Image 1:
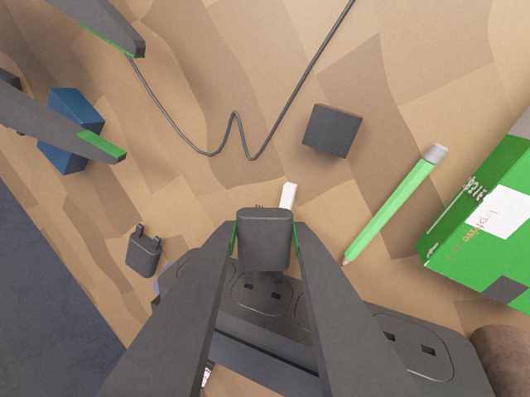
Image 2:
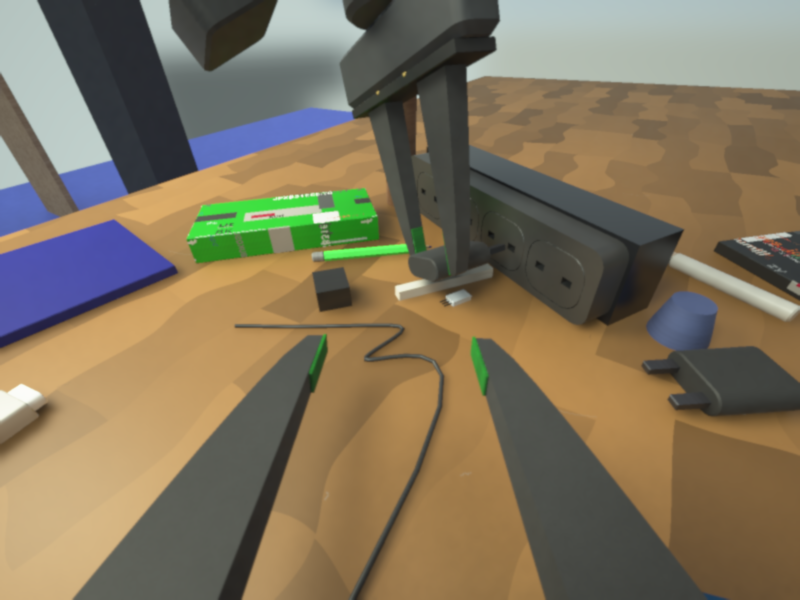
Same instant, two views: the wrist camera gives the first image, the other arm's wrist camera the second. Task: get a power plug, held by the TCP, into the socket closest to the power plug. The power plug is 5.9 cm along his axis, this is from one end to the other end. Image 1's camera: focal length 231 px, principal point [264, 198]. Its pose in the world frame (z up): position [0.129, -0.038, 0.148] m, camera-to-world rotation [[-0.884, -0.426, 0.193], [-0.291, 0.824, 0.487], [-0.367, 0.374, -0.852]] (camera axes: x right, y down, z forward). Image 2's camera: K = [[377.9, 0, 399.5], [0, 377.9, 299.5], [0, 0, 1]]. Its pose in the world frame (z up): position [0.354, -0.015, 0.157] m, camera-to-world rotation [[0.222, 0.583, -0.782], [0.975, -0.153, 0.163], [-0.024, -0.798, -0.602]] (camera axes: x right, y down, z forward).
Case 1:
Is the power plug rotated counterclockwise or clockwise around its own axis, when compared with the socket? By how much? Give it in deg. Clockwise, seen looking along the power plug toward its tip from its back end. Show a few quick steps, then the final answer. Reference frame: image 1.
Across its tip, its midline runs from [244, 281] to [282, 282]
Matched to the socket, that would run from [246, 276] to [281, 287]
So it's rolled about 21° counterclockwise
Final answer: Counterclockwise, 21 degrees
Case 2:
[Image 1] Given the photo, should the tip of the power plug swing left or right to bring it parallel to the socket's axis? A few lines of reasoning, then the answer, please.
Tip at [263, 281]
50 mm back along its center line: [264, 224]
If it were straight, that would be at [267, 224]
The difference has a component of 3.4 px left
At about 1.52 px/mm, that's 3.4 / 1.52 = 2.2 mm
Its back end leans asin(2.2 / 50) = 3° that way, so its tip points right
Final answer: Left
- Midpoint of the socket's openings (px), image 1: [262, 290]
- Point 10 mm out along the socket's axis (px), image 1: [262, 280]
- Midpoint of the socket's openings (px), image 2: [500, 241]
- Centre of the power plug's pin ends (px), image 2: [491, 245]
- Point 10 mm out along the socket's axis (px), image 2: [489, 244]
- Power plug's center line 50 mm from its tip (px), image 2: [433, 264]
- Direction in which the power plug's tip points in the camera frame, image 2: [0.87, -0.31, 0.39]
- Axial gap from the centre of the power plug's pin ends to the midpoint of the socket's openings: 7.7 mm
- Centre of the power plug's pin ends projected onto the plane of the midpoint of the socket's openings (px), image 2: [500, 242]
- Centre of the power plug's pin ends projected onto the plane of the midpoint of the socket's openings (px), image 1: [262, 289]
